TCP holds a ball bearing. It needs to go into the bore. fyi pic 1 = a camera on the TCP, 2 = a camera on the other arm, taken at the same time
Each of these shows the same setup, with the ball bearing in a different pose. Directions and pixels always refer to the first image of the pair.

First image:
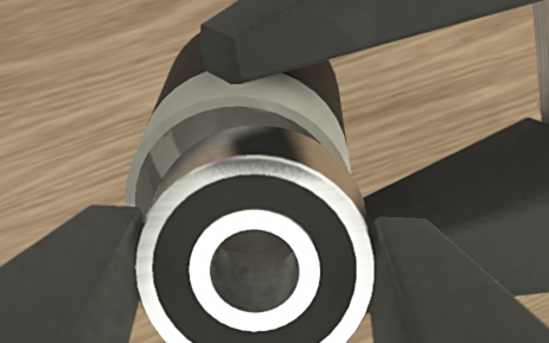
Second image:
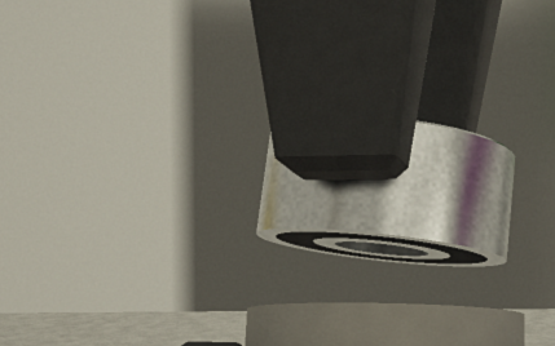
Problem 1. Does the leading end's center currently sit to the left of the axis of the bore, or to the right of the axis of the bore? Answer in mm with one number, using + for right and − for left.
3.3

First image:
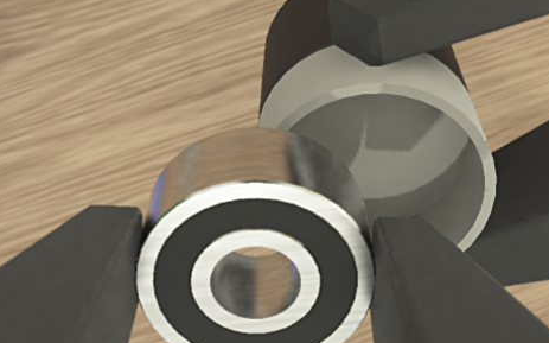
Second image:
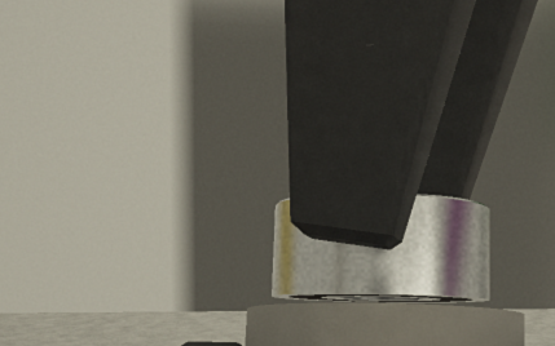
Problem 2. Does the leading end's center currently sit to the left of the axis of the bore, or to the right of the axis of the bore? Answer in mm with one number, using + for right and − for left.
-17.1
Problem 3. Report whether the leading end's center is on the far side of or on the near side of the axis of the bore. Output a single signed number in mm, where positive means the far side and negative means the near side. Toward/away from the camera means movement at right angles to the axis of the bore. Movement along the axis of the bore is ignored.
2.9
